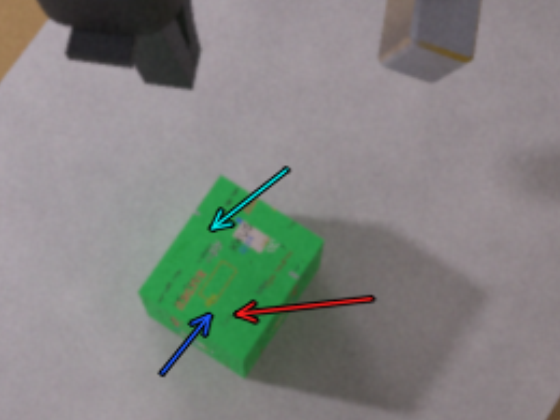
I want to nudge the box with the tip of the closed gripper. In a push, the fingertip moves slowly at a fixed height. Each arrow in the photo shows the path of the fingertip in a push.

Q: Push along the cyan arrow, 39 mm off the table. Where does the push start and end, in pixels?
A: From (286, 169) to (212, 227)

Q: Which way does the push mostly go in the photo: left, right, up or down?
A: left

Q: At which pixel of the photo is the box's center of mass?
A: (233, 279)

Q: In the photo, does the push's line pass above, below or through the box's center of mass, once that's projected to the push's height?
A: Above it

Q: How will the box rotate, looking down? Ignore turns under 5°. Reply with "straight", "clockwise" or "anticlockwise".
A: anticlockwise
